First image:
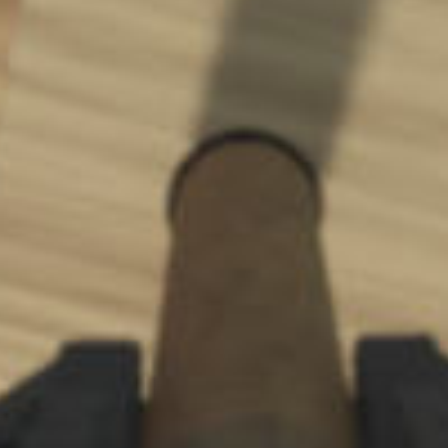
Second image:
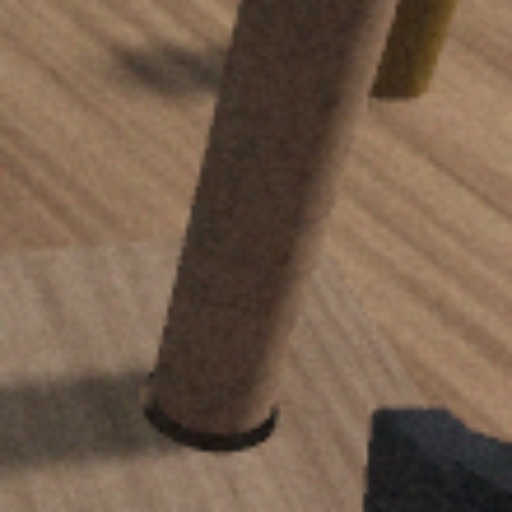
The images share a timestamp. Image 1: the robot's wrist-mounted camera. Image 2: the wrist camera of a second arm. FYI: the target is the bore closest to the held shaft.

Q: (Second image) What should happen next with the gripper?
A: It's lined up and straight, so push it straight in.
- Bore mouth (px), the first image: [245, 207]
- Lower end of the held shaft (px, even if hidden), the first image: [245, 208]
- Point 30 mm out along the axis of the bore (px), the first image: [246, 279]
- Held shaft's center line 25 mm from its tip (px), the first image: [246, 266]
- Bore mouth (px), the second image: [208, 404]
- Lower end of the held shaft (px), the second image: [209, 403]
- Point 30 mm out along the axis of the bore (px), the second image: [261, 210]
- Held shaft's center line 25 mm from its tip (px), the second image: [251, 244]
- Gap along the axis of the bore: 0.01 cm
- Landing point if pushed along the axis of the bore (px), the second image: [208, 404]
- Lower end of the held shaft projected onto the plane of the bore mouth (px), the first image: [245, 207]
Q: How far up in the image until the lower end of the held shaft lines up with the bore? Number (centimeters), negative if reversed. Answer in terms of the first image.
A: 0.00
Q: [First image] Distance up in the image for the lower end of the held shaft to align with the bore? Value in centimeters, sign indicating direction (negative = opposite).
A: 0.00
